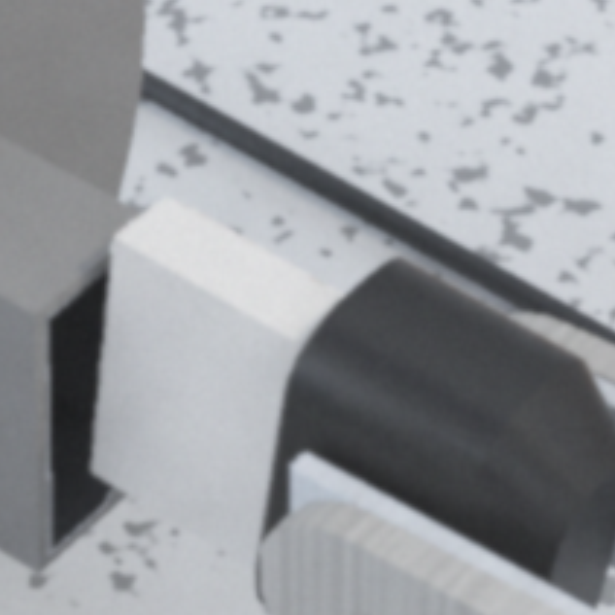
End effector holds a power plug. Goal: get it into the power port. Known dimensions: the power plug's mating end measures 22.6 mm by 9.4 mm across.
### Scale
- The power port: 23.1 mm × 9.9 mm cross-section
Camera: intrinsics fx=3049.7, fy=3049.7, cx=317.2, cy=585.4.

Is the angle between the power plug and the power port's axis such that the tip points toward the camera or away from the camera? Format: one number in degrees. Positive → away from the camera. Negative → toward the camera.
-3
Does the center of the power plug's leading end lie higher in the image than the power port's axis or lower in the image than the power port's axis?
Higher
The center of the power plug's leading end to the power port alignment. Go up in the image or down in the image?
Down
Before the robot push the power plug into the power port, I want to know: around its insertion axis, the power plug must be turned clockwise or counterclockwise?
Counterclockwise
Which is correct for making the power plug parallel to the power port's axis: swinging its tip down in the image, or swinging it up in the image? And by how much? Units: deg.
1° down
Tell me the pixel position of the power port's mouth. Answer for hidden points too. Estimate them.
[94, 401]
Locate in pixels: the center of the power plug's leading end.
[140, 323]
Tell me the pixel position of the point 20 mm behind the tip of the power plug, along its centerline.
[371, 459]
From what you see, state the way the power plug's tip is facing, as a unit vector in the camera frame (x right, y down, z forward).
[-0.81, -0.49, 0.31]
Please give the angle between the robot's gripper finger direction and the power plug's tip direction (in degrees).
5
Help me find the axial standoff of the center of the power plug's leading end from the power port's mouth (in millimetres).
1
